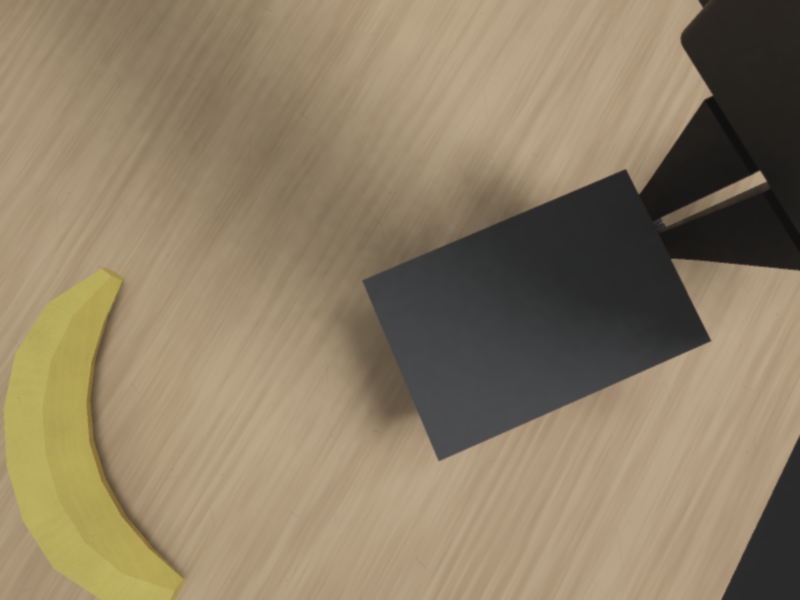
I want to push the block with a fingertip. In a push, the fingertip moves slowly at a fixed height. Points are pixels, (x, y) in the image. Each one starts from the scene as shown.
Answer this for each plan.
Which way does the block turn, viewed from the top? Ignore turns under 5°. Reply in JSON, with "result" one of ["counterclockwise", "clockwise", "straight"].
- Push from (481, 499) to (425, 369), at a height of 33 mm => {"result": "clockwise"}
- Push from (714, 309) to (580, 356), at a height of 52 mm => {"result": "clockwise"}
